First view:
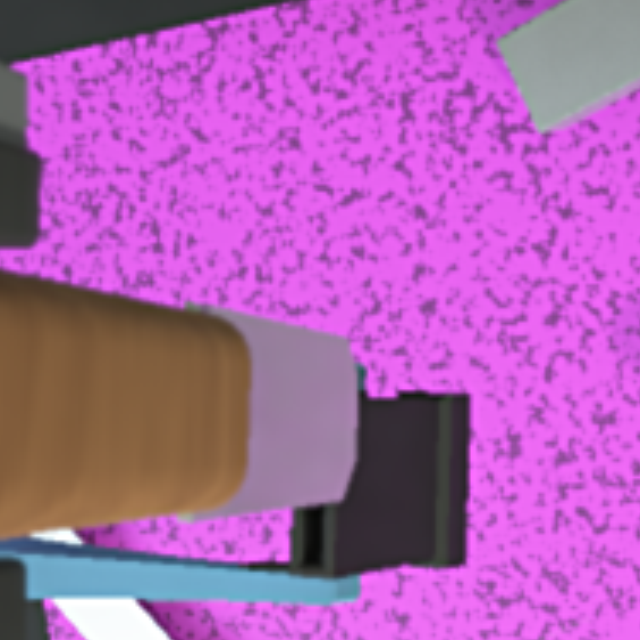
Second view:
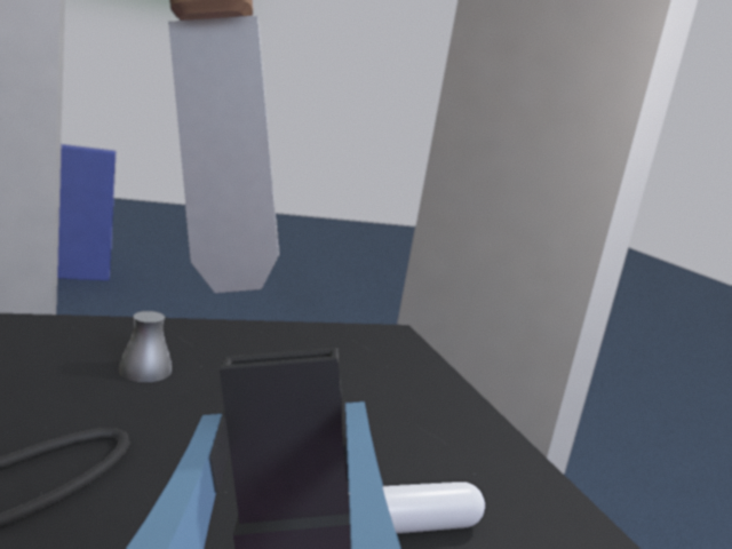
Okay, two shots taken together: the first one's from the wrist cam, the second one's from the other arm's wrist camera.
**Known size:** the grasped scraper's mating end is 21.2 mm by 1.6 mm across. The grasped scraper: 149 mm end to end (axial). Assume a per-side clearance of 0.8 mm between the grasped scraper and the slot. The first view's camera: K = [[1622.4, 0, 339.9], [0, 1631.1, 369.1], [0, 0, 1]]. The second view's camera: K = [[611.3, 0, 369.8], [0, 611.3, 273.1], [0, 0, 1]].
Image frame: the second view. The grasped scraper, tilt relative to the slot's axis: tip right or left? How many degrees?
1° left
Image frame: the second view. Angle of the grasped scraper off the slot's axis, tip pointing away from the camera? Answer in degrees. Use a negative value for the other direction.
-10
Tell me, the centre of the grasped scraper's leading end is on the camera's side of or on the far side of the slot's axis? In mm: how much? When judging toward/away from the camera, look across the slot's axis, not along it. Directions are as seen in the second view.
14 mm to the far side
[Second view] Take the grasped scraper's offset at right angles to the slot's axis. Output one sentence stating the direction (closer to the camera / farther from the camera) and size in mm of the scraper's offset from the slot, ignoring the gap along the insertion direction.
The scraper is 14 mm farther from the camera.
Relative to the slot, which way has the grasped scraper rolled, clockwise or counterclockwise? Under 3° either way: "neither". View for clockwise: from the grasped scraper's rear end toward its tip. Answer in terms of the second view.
neither
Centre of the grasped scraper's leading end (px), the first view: [353, 418]
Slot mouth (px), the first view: [312, 486]
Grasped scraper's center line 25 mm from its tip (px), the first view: [303, 416]
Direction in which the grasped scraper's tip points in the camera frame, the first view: [0.25, 0.04, 0.97]
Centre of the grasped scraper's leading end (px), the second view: [238, 290]
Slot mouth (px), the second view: [280, 357]
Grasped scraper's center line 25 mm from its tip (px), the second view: [229, 188]
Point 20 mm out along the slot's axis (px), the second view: [271, 273]
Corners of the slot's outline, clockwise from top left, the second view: [231, 358], [329, 350], [329, 355], [229, 363]
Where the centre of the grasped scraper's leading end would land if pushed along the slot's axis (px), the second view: [244, 342]
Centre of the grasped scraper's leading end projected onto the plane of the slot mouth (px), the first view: [392, 419]
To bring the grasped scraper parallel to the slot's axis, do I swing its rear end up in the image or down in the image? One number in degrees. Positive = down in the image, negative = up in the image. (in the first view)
0
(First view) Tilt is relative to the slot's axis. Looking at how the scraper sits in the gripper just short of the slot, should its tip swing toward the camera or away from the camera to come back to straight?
Its tip should swing 10° toward the camera.
